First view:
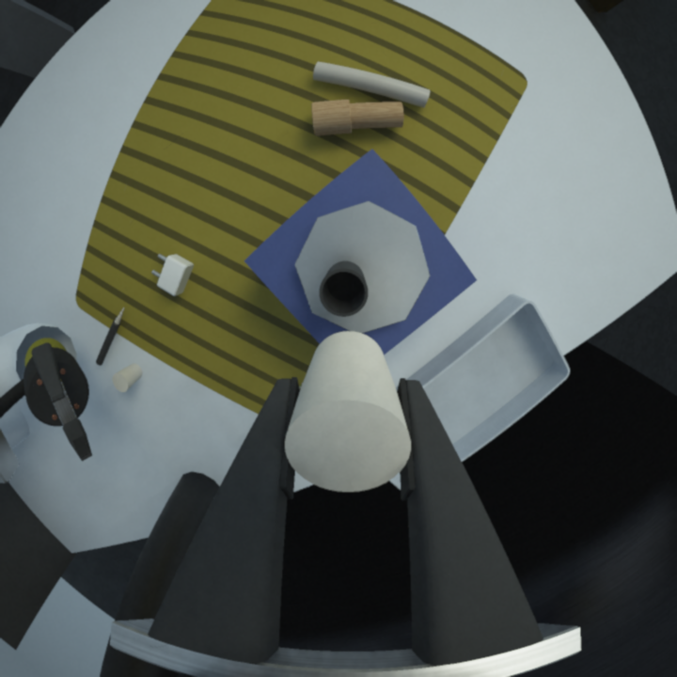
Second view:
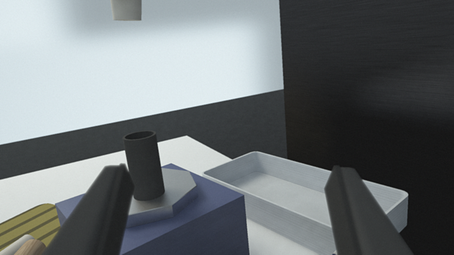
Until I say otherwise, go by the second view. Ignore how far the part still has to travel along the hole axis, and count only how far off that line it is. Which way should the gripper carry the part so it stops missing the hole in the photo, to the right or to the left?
It should carry it to the left.
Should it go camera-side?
Yes.
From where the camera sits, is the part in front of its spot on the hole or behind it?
behind
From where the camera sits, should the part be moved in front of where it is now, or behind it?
in front
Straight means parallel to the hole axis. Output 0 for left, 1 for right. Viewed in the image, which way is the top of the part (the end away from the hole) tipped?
1
